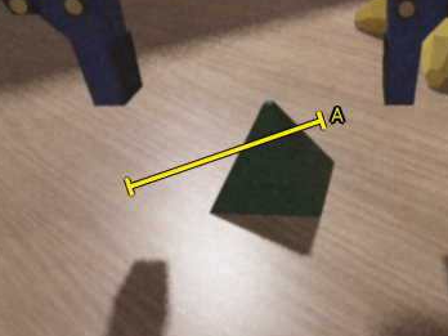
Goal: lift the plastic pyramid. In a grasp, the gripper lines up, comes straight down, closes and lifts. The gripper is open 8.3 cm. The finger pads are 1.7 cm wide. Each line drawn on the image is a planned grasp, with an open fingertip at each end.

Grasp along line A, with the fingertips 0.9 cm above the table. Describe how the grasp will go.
It slips out of the fingers as they lift.
